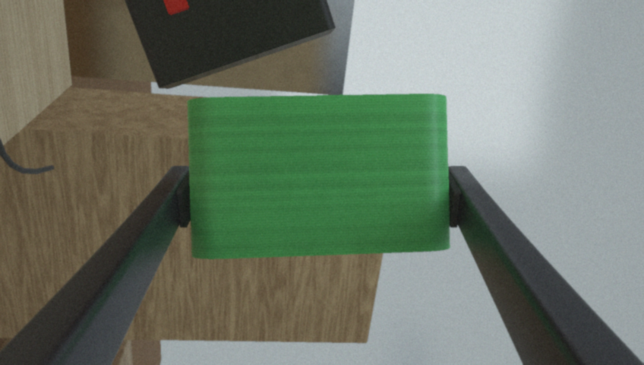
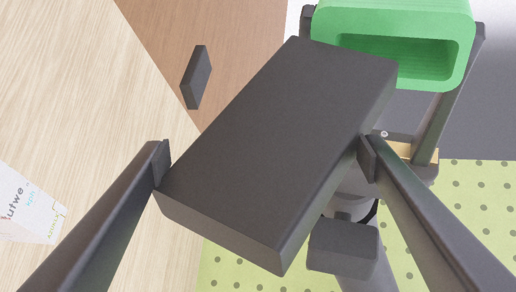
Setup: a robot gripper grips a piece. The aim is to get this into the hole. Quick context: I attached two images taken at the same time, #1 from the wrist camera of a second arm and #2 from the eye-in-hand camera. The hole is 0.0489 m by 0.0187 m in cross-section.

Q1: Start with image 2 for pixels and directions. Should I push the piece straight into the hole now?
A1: No. Tilt the piece's rear end 17.6° right and 9.6° closer to the camera, pivoting on its tip. Shift the piece 20.1 mm right and 1.3 mm farther from the camera. Then push it straight in.

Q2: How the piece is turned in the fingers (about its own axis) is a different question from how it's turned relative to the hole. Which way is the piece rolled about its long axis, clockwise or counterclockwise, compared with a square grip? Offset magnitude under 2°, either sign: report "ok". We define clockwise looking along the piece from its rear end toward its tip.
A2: counterclockwise
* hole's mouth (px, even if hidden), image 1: (327, 103)
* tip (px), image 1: (248, 59)
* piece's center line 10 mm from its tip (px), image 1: (235, 21)
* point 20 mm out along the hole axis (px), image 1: (325, 25)
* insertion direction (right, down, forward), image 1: [0.03, 1.00, 0.01]
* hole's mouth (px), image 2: (392, 57)
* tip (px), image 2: (340, 63)
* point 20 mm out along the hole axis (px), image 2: (391, 82)
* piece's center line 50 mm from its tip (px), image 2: (278, 146)
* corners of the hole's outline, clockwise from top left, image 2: (334, 32), (461, 40), (450, 82), (332, 72)
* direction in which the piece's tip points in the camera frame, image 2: [0.53, -0.67, 0.53]
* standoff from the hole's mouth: 11.9 mm
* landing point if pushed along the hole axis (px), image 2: (344, 49)
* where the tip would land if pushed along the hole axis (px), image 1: (250, 105)

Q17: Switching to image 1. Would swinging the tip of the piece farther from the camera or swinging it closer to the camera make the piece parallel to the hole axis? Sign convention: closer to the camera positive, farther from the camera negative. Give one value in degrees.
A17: +9.4
